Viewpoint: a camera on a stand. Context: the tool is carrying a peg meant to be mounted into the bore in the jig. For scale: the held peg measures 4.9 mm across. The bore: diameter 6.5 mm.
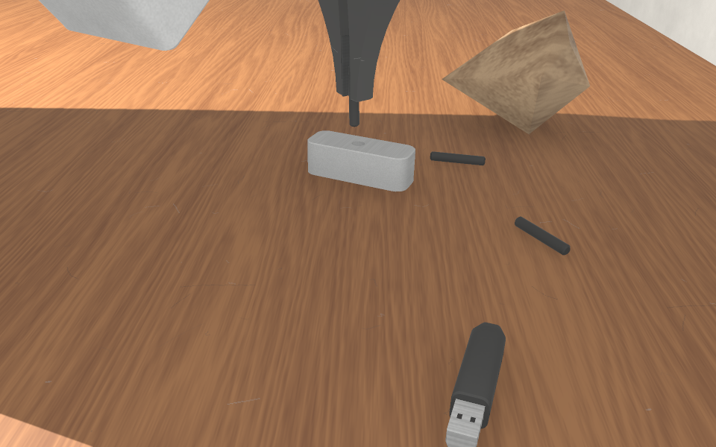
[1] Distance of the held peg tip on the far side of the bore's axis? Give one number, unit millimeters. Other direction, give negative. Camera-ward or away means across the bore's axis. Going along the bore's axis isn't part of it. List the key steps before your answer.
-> Lower end at [354, 125], bore at [358, 143]
Gap along the axis ≈ 10.7 mm
Pushed straight in, it lands at [353, 146]
Its miss has a component of 3.3 px closer to the camera
Scale that way ≈ 0.76 px/mm
Offset = 3.3 / 0.76 = 4.3 mm
So: -4.3

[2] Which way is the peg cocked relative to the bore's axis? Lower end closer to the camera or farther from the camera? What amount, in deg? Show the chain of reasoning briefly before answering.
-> Lower end at [354, 125]
10 mm back along its center line: [354, 105]
If it were straight, that would be at [354, 105]
The difference has a component of 0.4 px farther from the camera
At about 0.68 px/mm, that's 0.4 / 0.68 = 0.6 mm
Its top leans asin(0.6 / 10) = 3° that way, so its lower end points closer to the camera
So: closer, 3 degrees

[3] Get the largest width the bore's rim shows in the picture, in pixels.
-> 13 px

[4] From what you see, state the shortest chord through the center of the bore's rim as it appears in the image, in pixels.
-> 5 px

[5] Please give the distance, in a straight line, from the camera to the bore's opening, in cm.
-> 32.1 cm

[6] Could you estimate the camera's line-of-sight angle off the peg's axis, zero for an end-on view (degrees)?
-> 73 degrees

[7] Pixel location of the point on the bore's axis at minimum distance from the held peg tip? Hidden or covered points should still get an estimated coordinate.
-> [358, 122]
